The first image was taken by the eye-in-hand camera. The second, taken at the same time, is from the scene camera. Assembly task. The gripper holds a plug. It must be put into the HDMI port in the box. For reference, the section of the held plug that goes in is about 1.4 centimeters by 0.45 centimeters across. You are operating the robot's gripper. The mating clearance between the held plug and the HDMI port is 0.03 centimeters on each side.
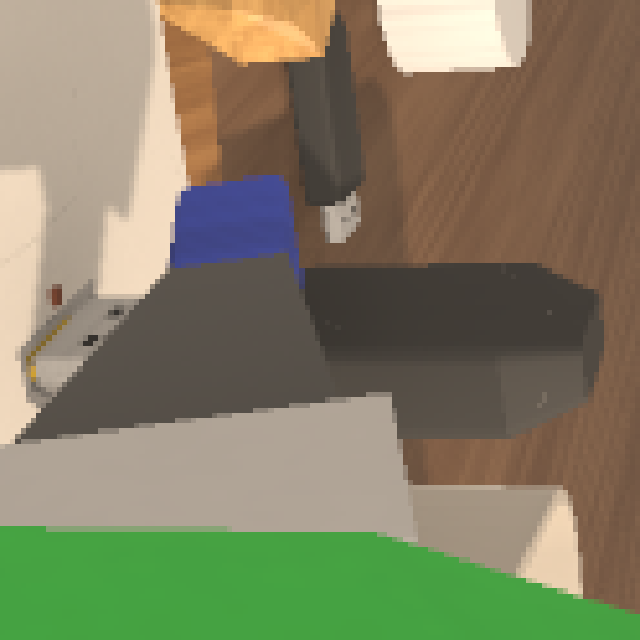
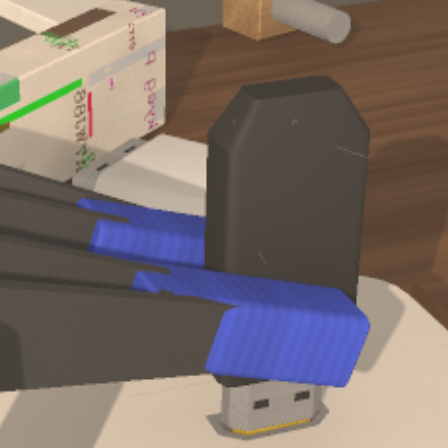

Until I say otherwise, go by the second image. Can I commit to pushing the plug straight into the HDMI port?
Yes. It's lined up and straight, so push it straight in.
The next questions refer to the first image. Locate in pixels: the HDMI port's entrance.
(63, 349)
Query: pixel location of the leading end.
(67, 348)
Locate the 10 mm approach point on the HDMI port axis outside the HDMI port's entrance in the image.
(161, 348)
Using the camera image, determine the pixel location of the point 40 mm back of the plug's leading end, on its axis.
(486, 346)
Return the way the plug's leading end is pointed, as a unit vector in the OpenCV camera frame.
[-0.93, 0.07, 0.36]
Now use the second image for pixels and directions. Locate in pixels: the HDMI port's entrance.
(271, 418)
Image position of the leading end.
(273, 417)
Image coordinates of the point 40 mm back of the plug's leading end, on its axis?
(287, 154)
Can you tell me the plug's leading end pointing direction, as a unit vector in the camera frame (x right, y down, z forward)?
[0.01, 0.88, 0.47]
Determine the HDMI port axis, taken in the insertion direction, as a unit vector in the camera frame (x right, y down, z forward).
[0.01, 0.88, 0.47]
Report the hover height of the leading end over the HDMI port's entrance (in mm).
0.2 mm
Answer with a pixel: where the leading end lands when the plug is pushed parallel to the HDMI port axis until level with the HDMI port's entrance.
(273, 418)
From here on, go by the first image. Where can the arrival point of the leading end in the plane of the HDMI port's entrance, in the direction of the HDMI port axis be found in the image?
(65, 348)
